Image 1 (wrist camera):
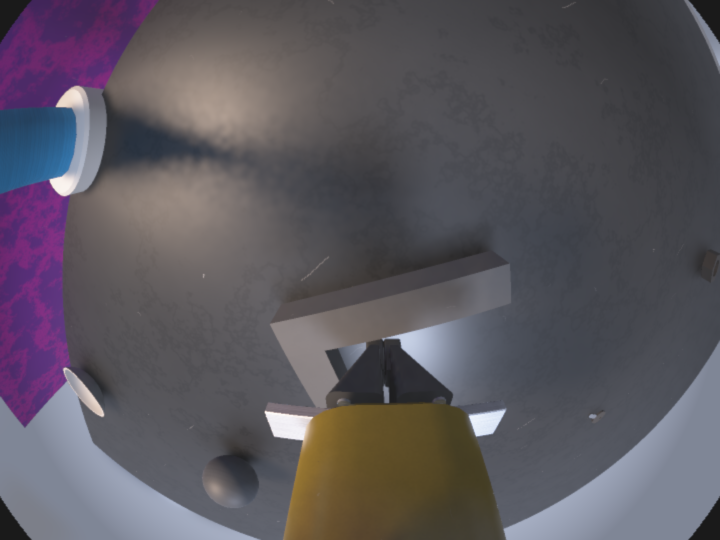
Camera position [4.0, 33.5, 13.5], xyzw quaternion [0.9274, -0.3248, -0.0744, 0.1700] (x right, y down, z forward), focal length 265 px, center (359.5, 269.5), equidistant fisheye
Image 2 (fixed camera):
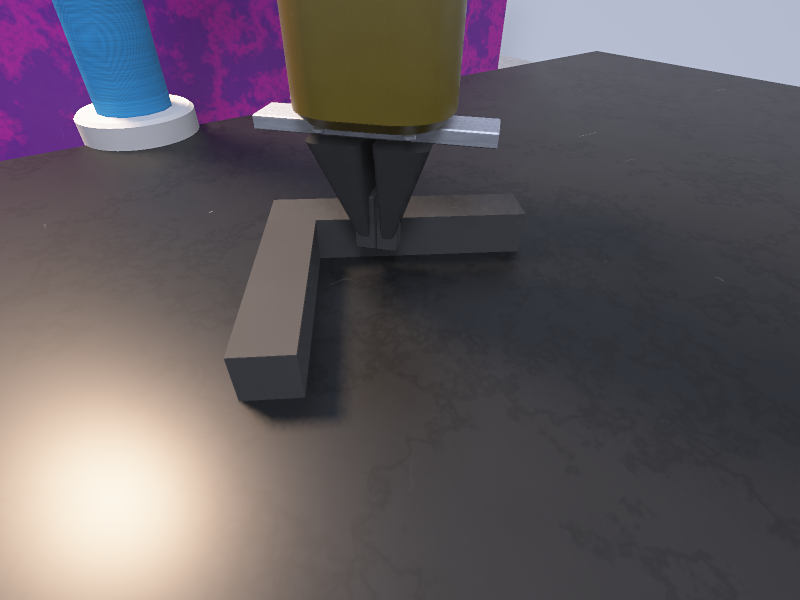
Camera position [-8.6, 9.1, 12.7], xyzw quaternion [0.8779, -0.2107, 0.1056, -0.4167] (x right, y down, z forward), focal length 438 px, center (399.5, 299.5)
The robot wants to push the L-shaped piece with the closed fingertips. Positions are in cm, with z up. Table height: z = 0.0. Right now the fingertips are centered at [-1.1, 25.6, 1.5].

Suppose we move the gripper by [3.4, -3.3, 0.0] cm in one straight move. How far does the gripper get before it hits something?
All the way
